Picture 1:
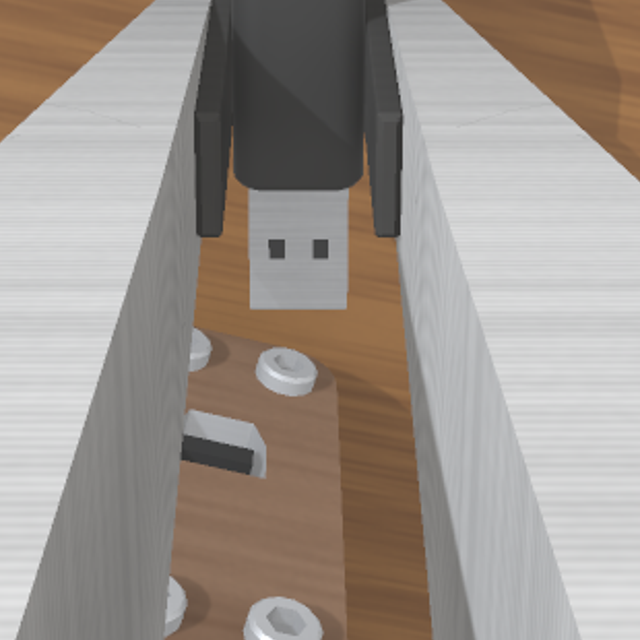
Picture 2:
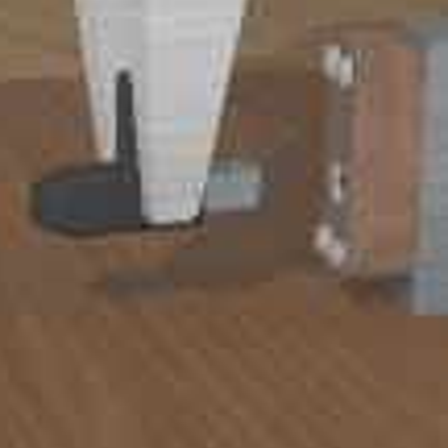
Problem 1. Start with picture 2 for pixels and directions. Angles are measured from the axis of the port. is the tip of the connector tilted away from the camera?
yes
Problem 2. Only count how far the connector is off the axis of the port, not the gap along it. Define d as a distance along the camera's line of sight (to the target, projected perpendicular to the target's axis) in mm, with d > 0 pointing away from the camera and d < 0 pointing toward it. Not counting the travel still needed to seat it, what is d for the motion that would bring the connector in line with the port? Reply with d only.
-3
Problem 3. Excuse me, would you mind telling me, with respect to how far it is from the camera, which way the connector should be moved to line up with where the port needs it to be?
Nearer the camera
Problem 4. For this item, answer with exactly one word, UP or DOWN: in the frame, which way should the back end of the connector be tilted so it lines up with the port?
UP
